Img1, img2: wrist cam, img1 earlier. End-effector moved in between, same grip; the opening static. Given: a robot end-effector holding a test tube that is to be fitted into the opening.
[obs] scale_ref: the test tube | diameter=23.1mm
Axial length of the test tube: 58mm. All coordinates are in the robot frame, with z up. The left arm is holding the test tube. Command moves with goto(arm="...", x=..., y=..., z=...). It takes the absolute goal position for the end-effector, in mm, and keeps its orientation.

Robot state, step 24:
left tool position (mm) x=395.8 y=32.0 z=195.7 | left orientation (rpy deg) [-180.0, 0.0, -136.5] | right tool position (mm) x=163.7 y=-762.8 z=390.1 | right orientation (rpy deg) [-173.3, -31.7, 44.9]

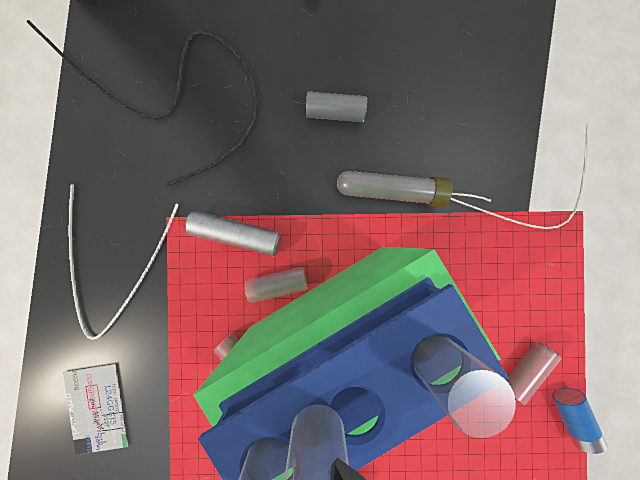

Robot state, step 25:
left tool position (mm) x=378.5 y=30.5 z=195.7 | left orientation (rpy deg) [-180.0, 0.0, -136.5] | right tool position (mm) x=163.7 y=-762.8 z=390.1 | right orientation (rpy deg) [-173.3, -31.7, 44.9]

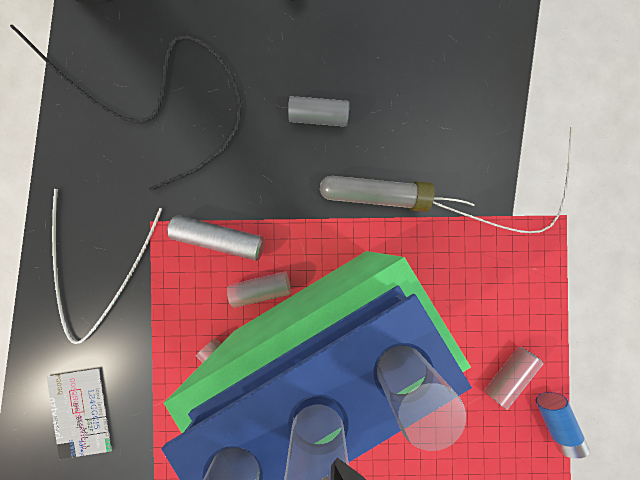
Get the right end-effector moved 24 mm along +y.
goto(arm="right", x=163.7, y=-738.8, z=390.1)
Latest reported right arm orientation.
[-173.3, -31.7, 44.9]
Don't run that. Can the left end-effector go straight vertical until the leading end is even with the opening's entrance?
goto(arm="left", x=378.5, y=30.5, z=192.6)
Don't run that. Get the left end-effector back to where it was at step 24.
goto(arm="left", x=395.8, y=32.0, z=195.7)
